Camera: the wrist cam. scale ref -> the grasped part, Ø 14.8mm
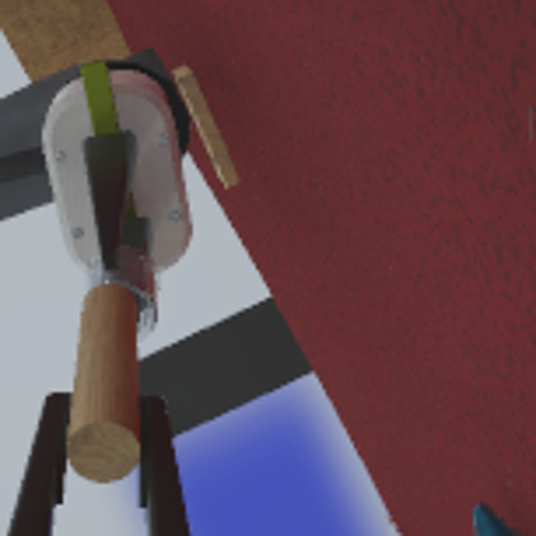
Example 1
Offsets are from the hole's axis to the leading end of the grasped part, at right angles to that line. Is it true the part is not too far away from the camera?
Yes

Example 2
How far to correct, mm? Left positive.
-3.8 mm
